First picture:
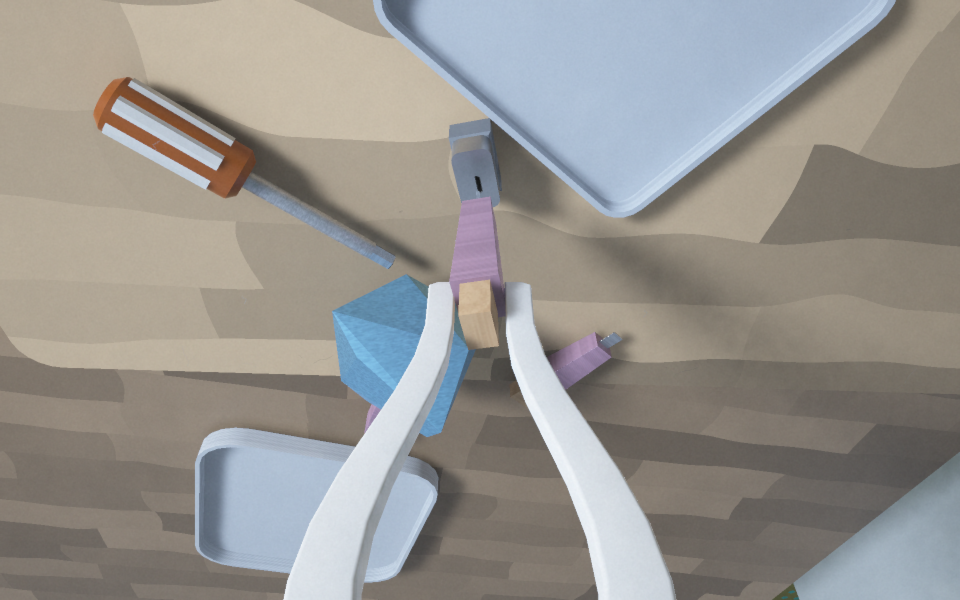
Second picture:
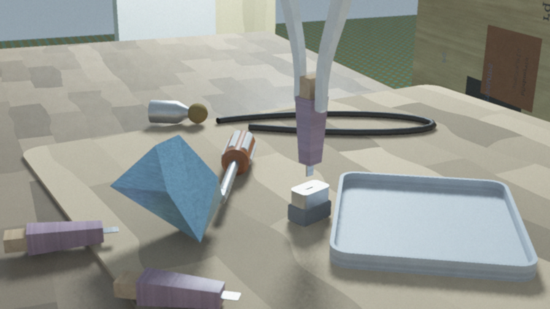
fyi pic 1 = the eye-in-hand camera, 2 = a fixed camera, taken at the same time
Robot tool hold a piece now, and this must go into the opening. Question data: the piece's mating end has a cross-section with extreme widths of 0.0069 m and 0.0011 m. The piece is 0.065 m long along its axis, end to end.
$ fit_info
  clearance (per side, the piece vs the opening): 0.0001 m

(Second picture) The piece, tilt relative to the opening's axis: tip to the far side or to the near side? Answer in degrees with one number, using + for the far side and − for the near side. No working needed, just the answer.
0
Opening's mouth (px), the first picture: (478, 184)
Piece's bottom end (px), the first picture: (479, 198)
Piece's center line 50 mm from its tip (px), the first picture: (479, 293)
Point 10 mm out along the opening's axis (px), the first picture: (479, 200)
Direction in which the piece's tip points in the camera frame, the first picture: [0.00, -0.67, 0.74]
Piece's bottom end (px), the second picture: (309, 175)
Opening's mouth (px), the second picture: (309, 188)
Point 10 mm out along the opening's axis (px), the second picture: (309, 173)
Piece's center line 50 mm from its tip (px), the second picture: (311, 100)
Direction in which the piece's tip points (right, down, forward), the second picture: [-0.01, 0.94, 0.34]
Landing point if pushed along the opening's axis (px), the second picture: (309, 188)
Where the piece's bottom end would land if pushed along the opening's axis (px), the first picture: (479, 184)

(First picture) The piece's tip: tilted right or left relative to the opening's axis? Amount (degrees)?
0 degrees
